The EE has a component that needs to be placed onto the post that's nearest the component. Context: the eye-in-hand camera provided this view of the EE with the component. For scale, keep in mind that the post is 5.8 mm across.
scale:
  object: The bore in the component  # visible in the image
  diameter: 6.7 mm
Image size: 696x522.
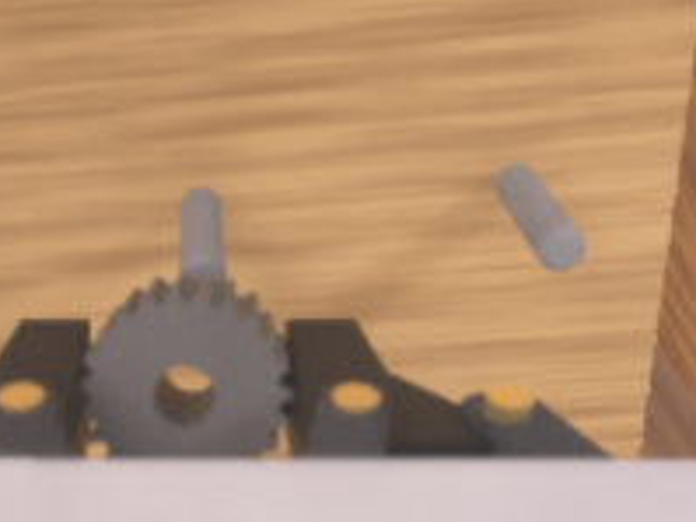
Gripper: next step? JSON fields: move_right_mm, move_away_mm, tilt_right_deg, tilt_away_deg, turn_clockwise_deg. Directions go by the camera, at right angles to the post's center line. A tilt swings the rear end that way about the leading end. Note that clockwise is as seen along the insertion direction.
{"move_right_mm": 1.5, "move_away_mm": -8.3, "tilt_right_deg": 3, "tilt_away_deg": 18, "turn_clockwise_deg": 0}
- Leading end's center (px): (192, 364)
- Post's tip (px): (203, 278)
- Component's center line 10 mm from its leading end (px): (187, 383)
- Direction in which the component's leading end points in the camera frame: [0.06, -0.21, 0.98]
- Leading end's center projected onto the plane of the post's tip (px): (192, 338)
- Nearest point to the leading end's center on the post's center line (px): (203, 302)
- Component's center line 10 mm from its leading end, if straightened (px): (192, 407)
